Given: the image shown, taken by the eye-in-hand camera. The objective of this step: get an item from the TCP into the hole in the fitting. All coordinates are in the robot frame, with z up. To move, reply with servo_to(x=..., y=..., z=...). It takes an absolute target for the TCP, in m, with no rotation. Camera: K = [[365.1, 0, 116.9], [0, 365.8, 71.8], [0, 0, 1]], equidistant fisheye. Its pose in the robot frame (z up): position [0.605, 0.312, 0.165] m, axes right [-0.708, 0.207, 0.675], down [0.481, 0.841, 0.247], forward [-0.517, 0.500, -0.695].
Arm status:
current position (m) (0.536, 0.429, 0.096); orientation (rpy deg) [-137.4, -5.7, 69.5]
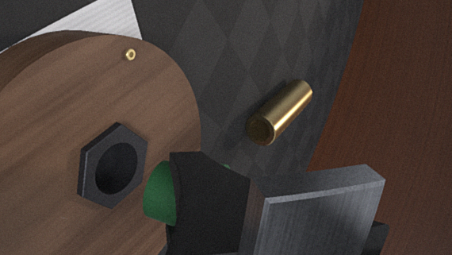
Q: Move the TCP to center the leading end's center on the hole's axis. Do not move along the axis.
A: servo_to(x=0.538, y=0.426, z=0.096)
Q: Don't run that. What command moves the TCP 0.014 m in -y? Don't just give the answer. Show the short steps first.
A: Now at (0.536, 0.429, 0.096)
Move by (0.000, -0.014, 0.000)
x: 0.536 + 0.000 = 0.536
y: 0.429 - 0.014 = 0.415
z: 0.096 + 0.000 = 0.096
Answer: servo_to(x=0.536, y=0.415, z=0.096)
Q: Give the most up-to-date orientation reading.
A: [-137.4, -5.7, 69.5]
